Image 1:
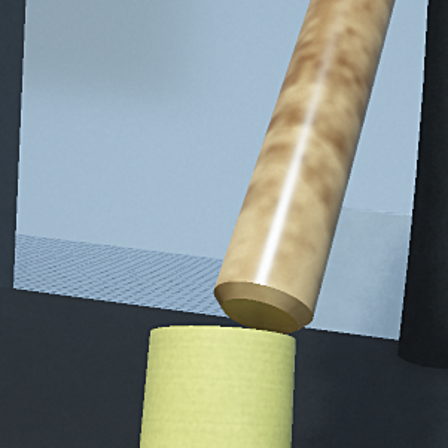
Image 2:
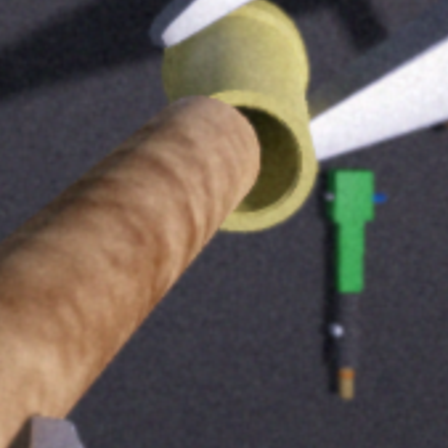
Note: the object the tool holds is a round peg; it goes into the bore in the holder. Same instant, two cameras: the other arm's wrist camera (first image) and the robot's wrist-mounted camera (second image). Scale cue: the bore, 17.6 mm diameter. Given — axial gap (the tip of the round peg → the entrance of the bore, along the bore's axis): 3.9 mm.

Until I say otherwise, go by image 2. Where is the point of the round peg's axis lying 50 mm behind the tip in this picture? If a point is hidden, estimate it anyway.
(80, 274)

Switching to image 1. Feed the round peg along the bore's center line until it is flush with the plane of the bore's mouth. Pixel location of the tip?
(258, 340)

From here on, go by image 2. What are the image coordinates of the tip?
(207, 148)

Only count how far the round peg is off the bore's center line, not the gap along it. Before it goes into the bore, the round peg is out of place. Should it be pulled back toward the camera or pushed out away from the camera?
Pushed out

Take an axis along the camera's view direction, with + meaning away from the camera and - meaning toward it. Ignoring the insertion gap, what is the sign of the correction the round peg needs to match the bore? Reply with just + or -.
+

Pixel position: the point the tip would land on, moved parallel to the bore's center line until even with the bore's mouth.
(207, 137)

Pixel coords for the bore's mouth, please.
(239, 161)

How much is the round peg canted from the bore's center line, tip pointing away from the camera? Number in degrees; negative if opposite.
6.3

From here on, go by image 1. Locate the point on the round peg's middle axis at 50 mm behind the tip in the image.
(328, 85)

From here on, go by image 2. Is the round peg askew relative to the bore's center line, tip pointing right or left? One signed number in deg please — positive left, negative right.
-16.6

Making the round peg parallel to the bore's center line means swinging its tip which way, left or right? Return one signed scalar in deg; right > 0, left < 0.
-16.6

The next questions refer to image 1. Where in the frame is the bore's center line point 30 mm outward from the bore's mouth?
(235, 159)

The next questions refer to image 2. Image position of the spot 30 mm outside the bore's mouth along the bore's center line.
(245, 257)

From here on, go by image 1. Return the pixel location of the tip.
(259, 316)

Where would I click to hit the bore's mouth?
(223, 336)
